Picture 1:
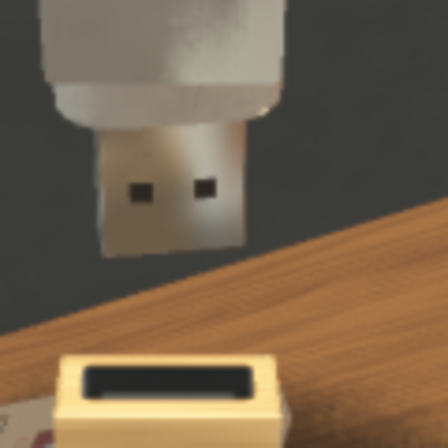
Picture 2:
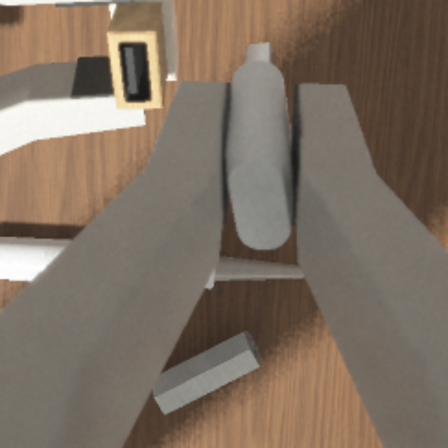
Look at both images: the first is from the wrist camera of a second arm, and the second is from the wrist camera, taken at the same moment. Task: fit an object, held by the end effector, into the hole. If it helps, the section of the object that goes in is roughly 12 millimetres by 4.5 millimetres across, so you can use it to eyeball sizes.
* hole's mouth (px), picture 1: (167, 382)

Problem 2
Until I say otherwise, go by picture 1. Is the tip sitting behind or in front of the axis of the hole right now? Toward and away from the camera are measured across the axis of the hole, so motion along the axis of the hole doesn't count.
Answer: behind

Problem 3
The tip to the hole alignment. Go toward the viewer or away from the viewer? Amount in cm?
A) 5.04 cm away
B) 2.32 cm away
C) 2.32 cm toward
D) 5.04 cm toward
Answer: C
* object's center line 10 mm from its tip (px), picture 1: (169, 129)
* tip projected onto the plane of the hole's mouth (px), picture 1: (170, 245)

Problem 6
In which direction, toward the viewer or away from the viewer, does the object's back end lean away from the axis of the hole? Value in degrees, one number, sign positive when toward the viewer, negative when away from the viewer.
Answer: 3

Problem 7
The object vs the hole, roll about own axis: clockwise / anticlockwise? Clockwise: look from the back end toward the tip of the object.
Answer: anticlockwise

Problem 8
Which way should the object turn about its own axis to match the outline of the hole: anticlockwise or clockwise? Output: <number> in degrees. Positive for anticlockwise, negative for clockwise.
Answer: -7
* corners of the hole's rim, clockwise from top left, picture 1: (82, 364), (253, 364), (256, 400), (78, 400)
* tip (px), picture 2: (262, 72)
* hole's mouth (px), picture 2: (135, 72)
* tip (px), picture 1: (170, 241)
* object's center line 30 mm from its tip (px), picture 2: (260, 168)
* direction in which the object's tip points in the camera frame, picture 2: [0.01, -0.51, 0.86]
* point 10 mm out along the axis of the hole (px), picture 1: (167, 255)

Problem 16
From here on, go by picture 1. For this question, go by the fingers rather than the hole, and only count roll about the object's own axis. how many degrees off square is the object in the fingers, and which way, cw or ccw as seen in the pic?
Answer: 9° ccw
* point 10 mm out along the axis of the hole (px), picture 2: (129, 101)
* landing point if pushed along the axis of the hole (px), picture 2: (262, 71)
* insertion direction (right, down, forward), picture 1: [0.00, 0.80, 0.60]

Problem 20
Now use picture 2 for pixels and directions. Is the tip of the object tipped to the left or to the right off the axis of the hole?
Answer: right

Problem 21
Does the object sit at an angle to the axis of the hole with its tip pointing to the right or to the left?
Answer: right
